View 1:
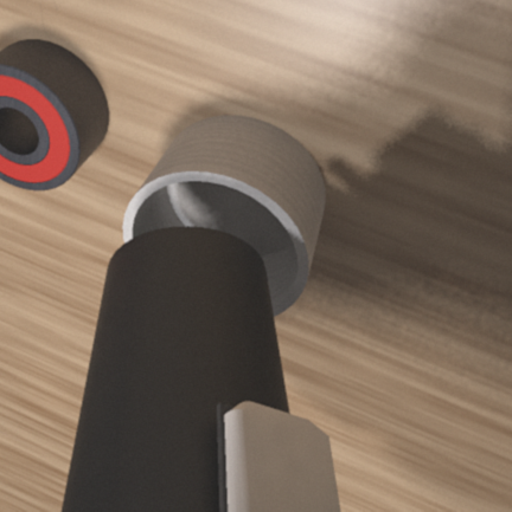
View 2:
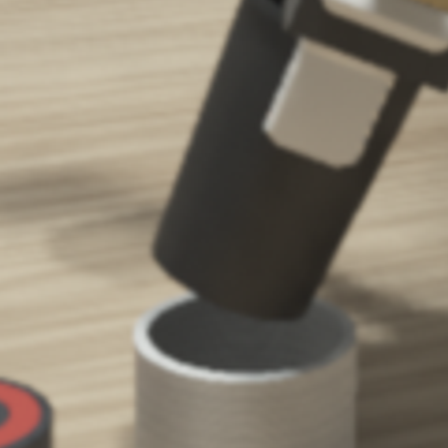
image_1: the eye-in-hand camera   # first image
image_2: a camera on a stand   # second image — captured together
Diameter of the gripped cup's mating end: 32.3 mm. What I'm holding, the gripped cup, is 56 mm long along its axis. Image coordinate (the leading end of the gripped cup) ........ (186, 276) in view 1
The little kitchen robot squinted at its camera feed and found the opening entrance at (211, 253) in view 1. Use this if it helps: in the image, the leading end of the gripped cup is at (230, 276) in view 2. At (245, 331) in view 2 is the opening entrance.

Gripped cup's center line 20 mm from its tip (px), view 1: (185, 369)
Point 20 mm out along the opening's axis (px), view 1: (182, 318)
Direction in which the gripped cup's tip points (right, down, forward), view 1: [0.00, -0.71, 0.71]
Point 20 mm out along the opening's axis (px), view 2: (247, 233)
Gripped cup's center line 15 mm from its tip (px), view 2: (260, 207)
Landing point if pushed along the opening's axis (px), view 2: (229, 329)
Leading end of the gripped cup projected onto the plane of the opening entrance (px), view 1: (202, 243)
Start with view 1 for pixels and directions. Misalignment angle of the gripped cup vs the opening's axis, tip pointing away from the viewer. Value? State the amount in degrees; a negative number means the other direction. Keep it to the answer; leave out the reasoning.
-6.0
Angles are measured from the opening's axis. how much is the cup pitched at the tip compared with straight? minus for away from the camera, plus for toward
+6.0°
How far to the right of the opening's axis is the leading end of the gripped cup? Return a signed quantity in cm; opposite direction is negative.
-0.3
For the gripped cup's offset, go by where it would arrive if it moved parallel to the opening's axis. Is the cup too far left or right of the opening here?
left
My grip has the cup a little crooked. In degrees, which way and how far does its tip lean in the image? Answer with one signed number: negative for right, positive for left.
20.6°
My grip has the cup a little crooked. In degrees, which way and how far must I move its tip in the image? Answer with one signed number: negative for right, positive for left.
-20.6°
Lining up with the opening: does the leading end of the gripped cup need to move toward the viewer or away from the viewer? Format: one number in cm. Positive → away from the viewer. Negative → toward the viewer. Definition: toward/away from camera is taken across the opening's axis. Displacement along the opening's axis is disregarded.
0.2
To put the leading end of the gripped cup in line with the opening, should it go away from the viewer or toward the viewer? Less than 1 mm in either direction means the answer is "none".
Away
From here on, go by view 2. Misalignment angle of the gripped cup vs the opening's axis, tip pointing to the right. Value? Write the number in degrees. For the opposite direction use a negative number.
-21.4
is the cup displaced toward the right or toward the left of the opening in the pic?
toward the left
